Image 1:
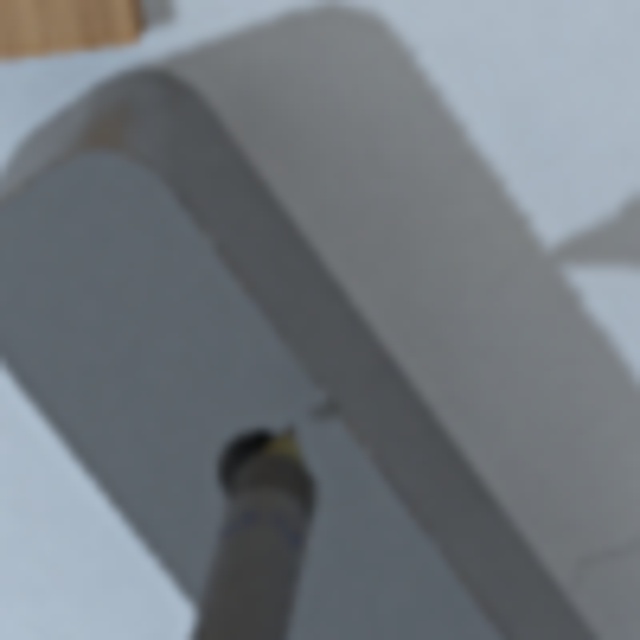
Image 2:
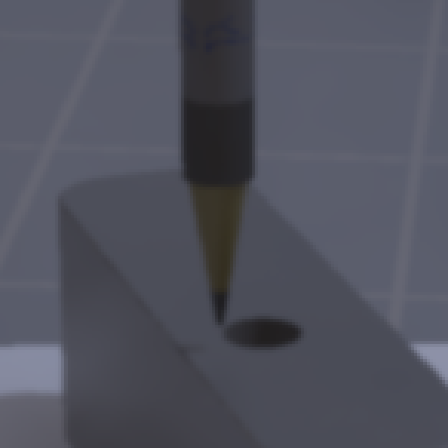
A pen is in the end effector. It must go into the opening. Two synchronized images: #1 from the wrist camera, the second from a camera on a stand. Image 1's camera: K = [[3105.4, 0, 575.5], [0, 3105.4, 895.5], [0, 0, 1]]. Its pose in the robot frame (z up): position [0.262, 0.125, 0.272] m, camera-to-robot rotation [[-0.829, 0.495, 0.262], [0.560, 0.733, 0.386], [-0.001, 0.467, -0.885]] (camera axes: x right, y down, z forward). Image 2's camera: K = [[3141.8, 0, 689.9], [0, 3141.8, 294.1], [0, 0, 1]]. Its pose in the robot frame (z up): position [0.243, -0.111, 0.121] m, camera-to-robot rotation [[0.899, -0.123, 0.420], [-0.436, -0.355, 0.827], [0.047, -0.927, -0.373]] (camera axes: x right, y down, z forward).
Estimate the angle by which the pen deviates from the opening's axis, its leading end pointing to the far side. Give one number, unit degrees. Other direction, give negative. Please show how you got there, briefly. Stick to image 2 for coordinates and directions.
If it were straight, the pen would be seen about 67° from end-on
It's seen about 67° from end-on
Its tail end leans 67 - 67 = 0°
Final answer: 0

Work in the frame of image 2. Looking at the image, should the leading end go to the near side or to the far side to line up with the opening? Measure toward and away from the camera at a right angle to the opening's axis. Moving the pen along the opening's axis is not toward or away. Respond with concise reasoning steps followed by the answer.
Image 2: leading end at (219, 324), opening at (262, 333)
Image 1: leading end at (290, 429), opening at (261, 472)
Let g be the gap along the axis, d the offset away from image 2's camera, and s the offset to the right in image 2
s ≈ -4.6 mm
In image 2 it looks 0.9 mm out along the axis: 0.92 g + 0.39 d = 0.9
In image 1 it looks -4.7 mm out along the axis: 0.36 g + 0.79 d + 0.5 s = -4.7
Solving: g = 2.8 mm, d = -4.3 mm
Final answer: far side
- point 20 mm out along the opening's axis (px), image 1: (242, 547)
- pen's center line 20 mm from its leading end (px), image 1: (272, 503)
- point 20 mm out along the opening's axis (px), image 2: (261, 162)
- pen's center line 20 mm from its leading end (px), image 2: (218, 150)
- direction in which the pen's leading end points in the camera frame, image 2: [-0.05, 0.93, 0.37]
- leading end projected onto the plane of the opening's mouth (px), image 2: (220, 348)
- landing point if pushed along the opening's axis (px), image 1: (292, 419)
